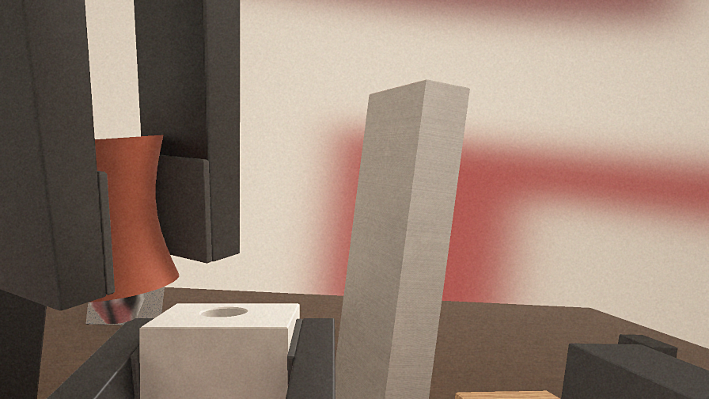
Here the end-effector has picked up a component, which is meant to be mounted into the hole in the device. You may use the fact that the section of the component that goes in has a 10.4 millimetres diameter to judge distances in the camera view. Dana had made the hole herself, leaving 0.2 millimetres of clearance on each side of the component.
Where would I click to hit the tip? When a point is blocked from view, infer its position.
(121, 318)

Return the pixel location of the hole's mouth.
(223, 311)

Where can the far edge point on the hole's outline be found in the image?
(222, 307)

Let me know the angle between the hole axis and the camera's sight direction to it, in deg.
78.0°

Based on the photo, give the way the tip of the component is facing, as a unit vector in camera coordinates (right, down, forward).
[0.07, 0.99, 0.13]

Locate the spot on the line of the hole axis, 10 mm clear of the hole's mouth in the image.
(223, 270)

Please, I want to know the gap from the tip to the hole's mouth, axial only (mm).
4.3 mm

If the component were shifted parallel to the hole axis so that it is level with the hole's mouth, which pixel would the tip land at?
(121, 340)

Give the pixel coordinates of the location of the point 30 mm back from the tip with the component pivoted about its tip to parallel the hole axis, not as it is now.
(119, 163)

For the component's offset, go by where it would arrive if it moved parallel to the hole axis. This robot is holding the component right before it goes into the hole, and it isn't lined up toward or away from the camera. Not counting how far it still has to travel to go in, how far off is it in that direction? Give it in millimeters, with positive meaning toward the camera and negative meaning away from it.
+20.5 mm

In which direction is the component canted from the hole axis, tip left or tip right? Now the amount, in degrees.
Right, 5.7°

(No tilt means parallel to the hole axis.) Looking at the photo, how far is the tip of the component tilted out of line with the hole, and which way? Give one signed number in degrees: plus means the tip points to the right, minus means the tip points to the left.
5.7°

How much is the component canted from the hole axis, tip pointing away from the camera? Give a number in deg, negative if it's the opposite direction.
4.9
